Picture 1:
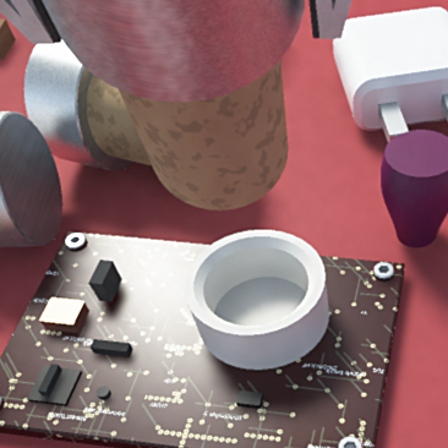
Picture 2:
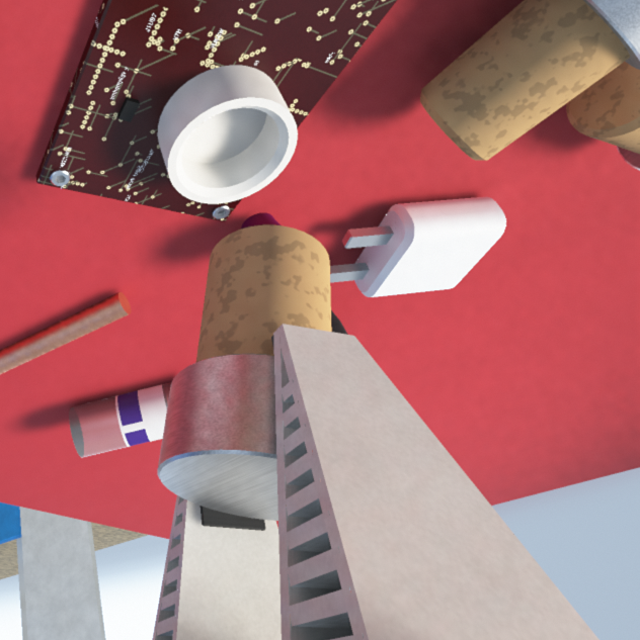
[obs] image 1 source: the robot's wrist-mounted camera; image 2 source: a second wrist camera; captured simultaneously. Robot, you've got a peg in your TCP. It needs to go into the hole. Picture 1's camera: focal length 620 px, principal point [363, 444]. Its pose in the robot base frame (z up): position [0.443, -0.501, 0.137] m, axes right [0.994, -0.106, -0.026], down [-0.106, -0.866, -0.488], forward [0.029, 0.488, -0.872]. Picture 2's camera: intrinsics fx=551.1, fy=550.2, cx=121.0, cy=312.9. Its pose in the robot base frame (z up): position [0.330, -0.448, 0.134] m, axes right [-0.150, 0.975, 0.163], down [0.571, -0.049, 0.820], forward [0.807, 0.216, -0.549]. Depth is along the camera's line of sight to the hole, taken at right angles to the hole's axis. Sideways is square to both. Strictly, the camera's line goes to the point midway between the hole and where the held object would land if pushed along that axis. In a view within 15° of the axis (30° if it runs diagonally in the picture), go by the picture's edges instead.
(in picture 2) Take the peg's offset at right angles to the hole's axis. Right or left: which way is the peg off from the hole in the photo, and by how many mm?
Left, 1.5 mm

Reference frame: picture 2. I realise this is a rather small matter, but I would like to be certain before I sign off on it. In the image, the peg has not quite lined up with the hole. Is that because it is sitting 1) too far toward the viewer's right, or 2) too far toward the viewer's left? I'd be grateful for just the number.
2

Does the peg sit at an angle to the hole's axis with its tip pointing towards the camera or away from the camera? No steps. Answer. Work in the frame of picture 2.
Away

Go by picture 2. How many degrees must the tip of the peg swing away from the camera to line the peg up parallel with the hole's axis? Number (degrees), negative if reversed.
-9

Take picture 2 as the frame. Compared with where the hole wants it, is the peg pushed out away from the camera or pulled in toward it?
Pulled in

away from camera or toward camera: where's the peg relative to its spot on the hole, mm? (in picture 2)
toward camera, 1.2 mm
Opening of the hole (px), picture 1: [254, 279]
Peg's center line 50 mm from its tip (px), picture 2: [256, 460]

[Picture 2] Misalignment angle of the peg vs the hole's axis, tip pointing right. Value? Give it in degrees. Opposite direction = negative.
18

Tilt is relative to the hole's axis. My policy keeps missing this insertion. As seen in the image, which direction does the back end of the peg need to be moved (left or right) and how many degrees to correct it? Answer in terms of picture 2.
Right, 18 degrees
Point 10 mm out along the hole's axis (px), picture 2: [242, 180]
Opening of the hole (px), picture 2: [232, 155]
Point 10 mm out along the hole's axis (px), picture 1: [247, 250]
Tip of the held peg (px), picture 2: [268, 259]
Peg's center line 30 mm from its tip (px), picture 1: [190, 32]
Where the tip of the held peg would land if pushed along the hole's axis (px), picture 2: [226, 155]
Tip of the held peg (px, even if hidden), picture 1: [221, 153]
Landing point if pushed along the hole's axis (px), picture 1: [254, 284]
